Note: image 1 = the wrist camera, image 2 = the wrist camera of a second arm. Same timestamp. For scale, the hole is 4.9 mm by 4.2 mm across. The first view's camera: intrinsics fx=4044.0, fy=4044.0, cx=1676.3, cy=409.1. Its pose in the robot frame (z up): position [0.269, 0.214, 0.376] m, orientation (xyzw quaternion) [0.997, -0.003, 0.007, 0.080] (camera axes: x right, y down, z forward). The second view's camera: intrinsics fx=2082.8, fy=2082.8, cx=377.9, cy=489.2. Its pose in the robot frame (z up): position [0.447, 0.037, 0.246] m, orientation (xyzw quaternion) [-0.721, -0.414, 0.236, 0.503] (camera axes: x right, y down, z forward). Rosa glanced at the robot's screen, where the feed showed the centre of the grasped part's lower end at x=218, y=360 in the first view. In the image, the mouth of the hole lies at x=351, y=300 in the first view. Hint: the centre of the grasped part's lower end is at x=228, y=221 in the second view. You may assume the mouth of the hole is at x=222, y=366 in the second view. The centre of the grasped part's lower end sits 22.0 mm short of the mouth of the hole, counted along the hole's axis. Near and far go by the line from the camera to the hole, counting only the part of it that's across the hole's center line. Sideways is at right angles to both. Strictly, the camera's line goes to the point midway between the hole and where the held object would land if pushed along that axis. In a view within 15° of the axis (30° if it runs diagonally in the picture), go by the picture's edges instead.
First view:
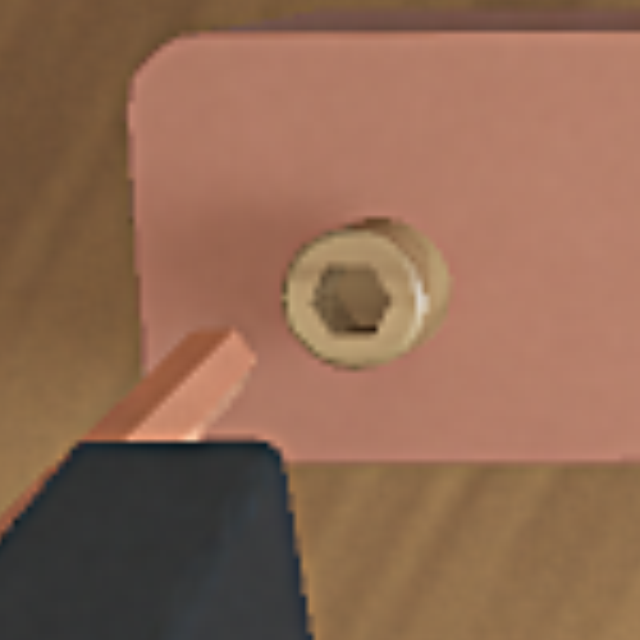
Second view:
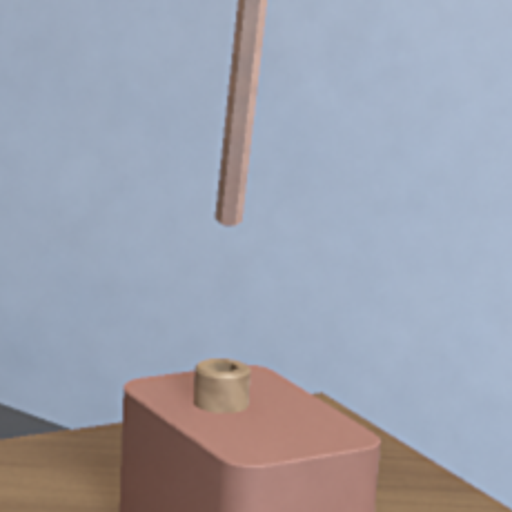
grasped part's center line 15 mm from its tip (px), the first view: x=165, y=415
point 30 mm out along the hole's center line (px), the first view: x=166, y=379
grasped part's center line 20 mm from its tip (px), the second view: x=242, y=89
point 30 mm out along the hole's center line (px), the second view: x=233, y=167
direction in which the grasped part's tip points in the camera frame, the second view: [-0.14, 0.84, 0.52]
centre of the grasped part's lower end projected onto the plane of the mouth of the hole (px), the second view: x=220, y=366
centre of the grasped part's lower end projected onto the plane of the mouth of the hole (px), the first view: x=348, y=304
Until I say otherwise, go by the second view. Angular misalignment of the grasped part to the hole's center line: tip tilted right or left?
left
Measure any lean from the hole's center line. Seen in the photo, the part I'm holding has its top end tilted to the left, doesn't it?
No
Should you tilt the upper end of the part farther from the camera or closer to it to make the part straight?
farther
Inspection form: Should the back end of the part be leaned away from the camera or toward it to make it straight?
The back end should be leaned 9° away from the camera.
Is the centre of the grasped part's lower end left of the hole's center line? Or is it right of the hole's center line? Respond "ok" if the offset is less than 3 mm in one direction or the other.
ok
